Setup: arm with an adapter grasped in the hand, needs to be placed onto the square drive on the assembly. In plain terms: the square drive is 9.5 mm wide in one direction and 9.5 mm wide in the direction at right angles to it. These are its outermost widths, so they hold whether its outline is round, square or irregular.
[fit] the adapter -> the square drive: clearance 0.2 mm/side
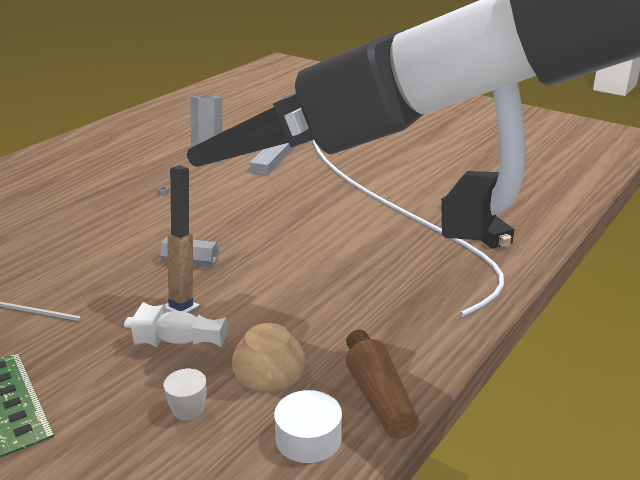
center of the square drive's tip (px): (179, 167)
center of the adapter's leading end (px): (207, 162)
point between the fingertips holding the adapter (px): (200, 153)
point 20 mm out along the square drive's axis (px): (179, 139)
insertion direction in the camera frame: [-0.07, 0.91, 0.41]
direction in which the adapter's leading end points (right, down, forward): [-0.03, 0.96, 0.26]
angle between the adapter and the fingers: 68 deg
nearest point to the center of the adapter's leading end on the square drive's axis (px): (179, 156)
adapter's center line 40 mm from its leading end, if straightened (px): (207, 104)
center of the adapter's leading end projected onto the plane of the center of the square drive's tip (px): (206, 173)

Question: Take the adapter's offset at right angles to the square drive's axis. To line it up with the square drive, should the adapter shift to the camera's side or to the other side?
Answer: the other side

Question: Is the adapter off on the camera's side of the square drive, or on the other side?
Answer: the camera's side

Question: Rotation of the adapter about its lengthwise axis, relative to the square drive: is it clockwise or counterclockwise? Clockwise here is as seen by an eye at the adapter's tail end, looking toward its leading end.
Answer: counterclockwise

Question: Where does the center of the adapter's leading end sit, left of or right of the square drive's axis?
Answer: right

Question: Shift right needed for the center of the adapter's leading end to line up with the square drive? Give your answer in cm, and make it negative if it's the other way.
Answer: -1.86

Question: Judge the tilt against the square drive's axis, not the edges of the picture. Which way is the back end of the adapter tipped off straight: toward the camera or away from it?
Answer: The back end is tipped away from the camera.

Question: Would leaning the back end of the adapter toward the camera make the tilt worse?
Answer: No
